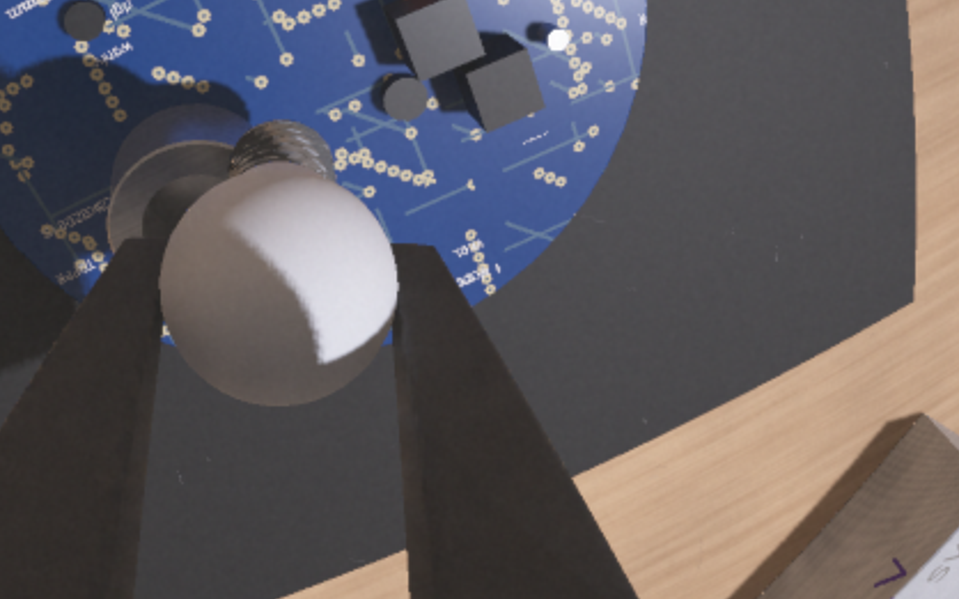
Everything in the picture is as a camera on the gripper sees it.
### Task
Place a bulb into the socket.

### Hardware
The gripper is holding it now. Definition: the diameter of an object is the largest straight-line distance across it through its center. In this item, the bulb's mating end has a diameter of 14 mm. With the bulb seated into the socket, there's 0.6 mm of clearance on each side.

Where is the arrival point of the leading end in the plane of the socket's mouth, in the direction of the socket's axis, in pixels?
[280, 162]
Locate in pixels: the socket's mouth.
[198, 226]
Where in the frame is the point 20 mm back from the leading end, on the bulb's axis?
[279, 241]
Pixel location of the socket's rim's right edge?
[253, 215]
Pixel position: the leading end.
[281, 165]
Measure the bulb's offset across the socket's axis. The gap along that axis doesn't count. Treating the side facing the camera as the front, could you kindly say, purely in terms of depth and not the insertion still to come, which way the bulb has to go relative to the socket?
Toward the back
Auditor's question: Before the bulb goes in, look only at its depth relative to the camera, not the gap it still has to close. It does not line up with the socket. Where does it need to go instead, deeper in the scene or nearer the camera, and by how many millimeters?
Deeper in the scene, 7 mm
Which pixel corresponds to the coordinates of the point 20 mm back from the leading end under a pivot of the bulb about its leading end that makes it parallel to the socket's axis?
[304, 236]
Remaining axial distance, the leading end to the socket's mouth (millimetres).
1 mm
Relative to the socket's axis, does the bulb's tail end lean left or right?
left
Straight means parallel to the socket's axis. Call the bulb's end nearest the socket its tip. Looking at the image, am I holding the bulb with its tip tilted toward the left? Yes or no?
No
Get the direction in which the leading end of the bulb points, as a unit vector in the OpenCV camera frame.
[0.00, -0.55, 0.84]
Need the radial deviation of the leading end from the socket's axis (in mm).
14
